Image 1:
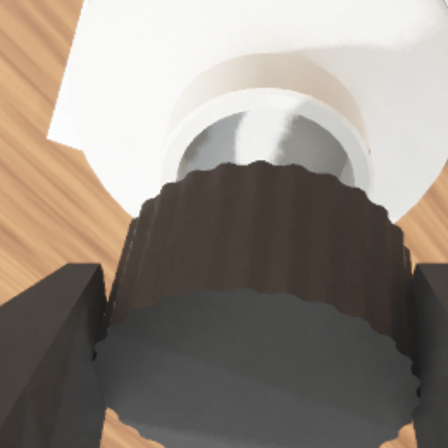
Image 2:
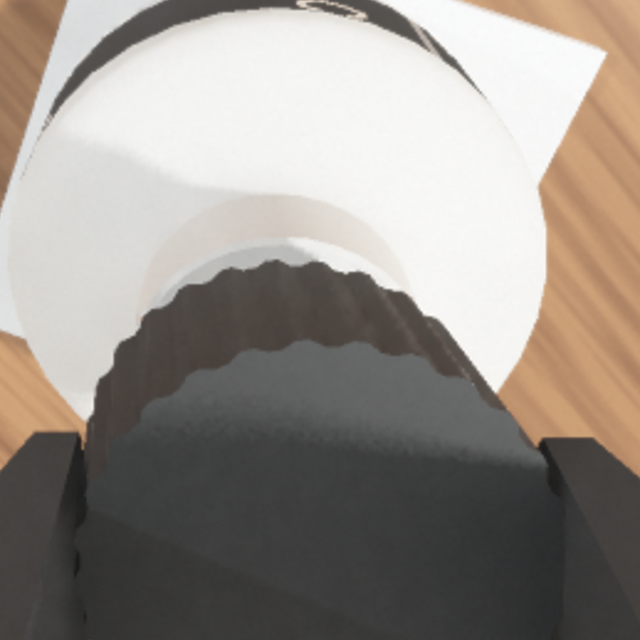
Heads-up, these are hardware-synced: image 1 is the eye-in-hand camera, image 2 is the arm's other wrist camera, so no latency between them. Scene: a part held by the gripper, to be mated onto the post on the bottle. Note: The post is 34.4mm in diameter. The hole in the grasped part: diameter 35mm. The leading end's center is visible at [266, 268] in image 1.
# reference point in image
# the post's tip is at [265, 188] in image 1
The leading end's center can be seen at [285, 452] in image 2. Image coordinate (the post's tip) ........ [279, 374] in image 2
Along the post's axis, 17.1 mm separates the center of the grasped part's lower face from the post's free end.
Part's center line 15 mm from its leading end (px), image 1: [257, 357]
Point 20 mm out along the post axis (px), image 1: [263, 271]
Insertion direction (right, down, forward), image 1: [0.02, -0.60, 0.80]
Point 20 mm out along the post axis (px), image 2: [291, 487]
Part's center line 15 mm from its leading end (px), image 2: [309, 536]
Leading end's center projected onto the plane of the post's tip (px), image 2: [275, 359]
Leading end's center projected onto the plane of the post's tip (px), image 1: [267, 199]

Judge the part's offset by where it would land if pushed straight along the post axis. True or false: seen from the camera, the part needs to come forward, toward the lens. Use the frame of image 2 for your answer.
False

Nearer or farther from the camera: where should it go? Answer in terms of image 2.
farther

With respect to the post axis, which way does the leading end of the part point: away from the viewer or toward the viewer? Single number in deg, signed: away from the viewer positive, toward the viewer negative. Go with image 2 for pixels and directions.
8

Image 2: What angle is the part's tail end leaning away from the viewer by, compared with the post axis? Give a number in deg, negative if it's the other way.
-8

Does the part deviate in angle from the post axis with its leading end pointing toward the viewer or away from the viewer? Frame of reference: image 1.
Toward
